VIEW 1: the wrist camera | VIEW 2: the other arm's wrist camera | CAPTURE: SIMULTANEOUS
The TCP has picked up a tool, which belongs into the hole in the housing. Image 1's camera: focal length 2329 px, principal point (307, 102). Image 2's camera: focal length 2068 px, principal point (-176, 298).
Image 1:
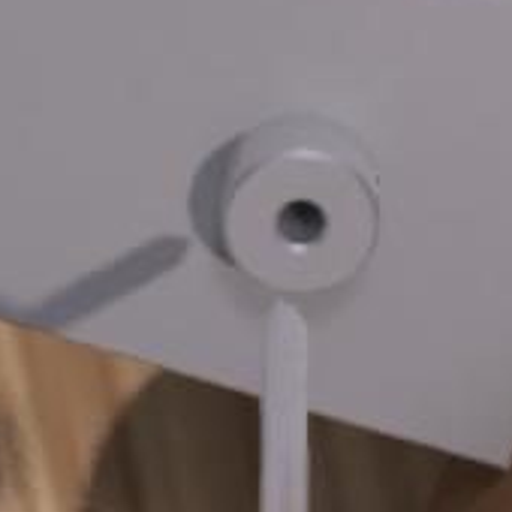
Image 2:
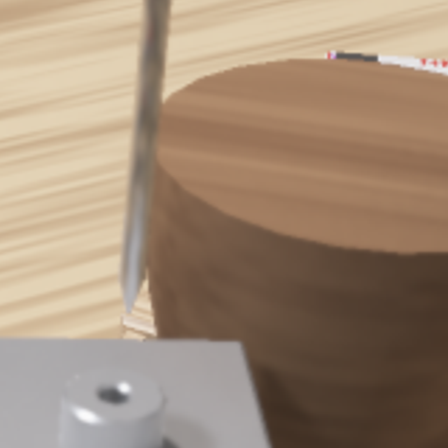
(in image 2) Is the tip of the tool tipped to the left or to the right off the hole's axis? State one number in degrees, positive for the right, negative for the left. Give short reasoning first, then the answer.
Tip at (128, 312)
30 mm back along its center line: (156, 12)
If it were straight, that would be at (156, 12)
The difference has a component of 0.0 px to the left
At about 11.81 px/mm, that's 0.0 / 11.81 = 0.0 mm
Its rear end leans asin(0.0 / 30) = 0° that way
Final answer: 0

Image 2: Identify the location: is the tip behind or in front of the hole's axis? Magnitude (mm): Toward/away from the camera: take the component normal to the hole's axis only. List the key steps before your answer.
Image 2: tip at (128, 312), hole at (114, 393)
Image 1: tip at (283, 298), hole at (300, 225)
Let g be the gap along the axis, d the offset away from image 2's camera, and s the offset to the right in image 2
s ≈ 0.6 mm
In image 2 it looks 7.6 mm out along the axis: 0.84 g + 0.54 d = 7.6
In image 1 it looks -1.1 mm across the axis (right is positive): 0.88 d - 0.47 s = -1.1
Solving: g = 9.6 mm, d = -0.9 mm
Final answer: 0.9 mm in front

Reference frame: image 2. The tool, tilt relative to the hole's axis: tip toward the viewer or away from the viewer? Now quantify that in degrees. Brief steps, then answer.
Tip at (128, 312)
30 mm back along its center line: (156, 12)
If it were straight, that would be at (156, 12)
The difference has a component of 0.0 px away from the viewer
At about 4.52 px/mm, that's 0.0 / 4.52 = 0.0 mm
Its rear end leans asin(0.0 / 30) = 0° that way
Final answer: 0°
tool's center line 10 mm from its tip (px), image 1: (283, 383)
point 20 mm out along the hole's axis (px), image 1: (303, 384)
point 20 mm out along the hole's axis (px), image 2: (131, 209)
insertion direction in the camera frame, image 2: [0.00, 0.86, 0.51]
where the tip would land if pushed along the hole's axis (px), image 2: (120, 399)
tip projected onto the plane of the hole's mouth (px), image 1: (283, 227)

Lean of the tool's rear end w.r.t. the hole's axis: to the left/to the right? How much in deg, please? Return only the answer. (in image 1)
0°
